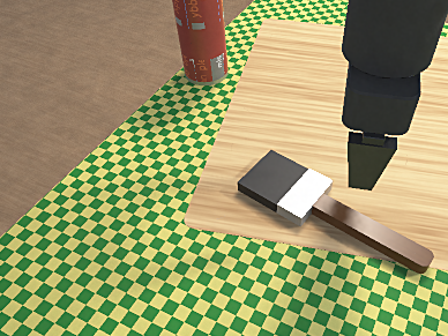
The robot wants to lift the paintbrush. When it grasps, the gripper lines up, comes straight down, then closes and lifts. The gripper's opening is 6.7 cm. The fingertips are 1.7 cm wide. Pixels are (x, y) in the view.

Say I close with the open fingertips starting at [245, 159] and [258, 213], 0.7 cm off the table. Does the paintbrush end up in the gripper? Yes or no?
No
